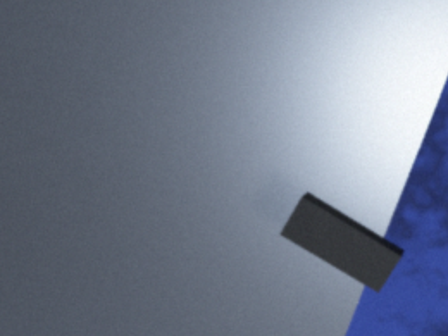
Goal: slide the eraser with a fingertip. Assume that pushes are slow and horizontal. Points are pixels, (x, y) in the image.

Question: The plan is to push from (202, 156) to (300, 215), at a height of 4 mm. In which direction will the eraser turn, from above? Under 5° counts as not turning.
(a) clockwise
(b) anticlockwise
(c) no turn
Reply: c

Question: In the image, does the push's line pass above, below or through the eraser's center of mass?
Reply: Through it
